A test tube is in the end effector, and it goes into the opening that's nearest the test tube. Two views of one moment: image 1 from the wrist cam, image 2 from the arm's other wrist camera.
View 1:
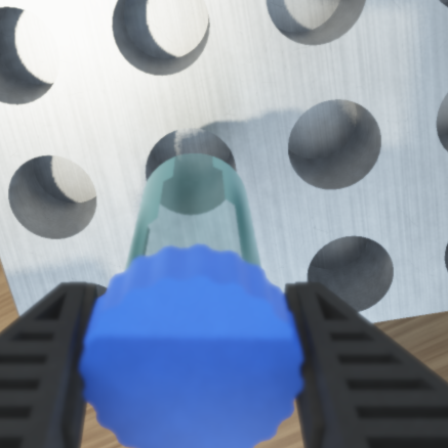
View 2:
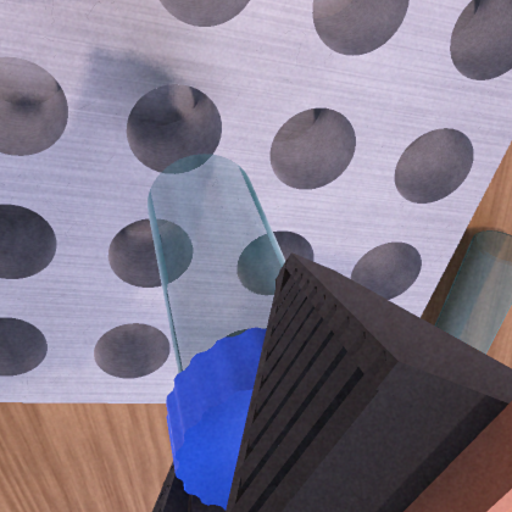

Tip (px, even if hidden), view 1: (194, 203)
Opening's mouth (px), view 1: (190, 172)
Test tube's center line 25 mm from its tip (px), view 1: (193, 243)
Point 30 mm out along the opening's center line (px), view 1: (189, 208)
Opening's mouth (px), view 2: (174, 131)
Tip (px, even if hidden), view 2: (200, 200)
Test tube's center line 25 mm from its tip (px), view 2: (220, 263)
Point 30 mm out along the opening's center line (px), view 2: (191, 186)
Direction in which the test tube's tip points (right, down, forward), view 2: [-0.21, -0.63, 0.75]
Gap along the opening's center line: 33.2 mm
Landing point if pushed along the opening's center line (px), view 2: (181, 138)
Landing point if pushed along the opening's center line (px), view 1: (195, 164)

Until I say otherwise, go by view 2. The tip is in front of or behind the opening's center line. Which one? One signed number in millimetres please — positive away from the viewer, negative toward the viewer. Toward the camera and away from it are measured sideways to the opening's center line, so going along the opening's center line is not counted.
2.6

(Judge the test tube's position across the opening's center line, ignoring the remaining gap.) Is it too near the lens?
No

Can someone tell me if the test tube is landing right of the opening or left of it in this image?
It's landing right of it.

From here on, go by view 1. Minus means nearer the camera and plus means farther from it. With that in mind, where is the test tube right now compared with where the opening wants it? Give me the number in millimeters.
-2.5 mm

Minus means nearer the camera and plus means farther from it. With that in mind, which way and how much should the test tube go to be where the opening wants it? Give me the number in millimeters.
+2.5 mm
